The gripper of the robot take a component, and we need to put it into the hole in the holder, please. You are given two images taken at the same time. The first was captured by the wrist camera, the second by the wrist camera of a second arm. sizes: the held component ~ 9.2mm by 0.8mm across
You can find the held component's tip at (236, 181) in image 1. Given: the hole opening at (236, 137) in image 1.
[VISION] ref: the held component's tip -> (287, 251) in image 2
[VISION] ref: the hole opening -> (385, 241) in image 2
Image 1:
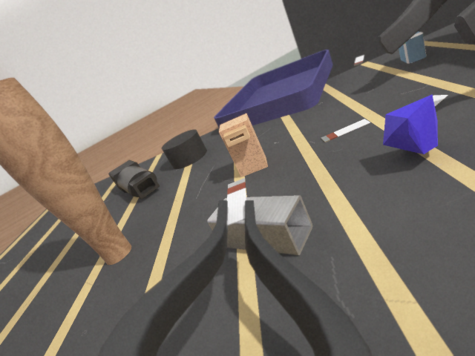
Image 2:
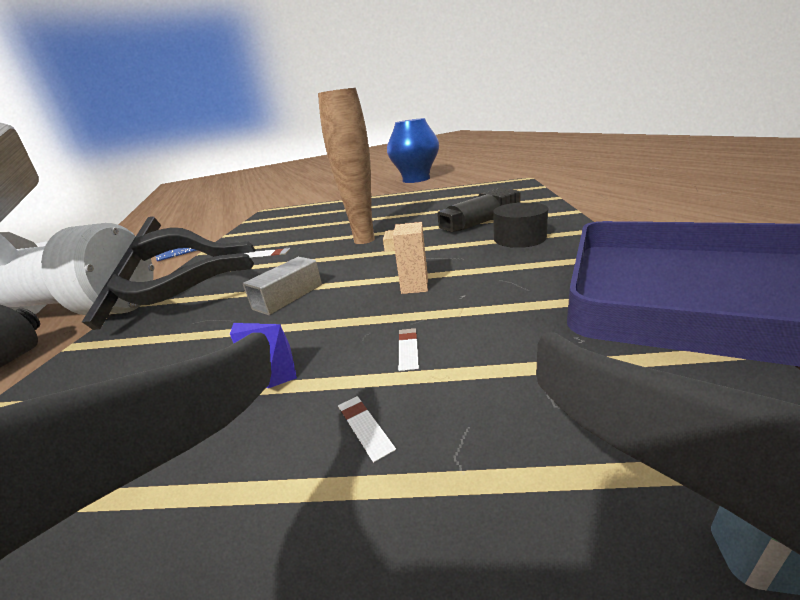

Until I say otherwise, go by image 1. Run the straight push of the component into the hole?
Yes. It's lined up and straight, so push it straight in.
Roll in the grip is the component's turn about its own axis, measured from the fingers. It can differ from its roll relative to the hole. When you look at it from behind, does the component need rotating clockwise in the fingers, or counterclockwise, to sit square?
clockwise
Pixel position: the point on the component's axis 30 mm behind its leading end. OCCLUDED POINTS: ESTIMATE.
(236, 216)
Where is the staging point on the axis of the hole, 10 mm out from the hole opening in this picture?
(236, 142)
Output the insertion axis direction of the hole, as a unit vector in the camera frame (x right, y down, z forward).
[0.00, -0.46, 0.89]
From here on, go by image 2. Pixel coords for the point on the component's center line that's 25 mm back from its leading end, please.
(251, 254)
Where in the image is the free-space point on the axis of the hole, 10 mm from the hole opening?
(369, 242)
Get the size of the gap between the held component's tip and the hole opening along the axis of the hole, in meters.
0.0647 m
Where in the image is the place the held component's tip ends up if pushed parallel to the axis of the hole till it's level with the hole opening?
(385, 241)
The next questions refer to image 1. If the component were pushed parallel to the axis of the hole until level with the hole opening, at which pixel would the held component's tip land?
(236, 137)
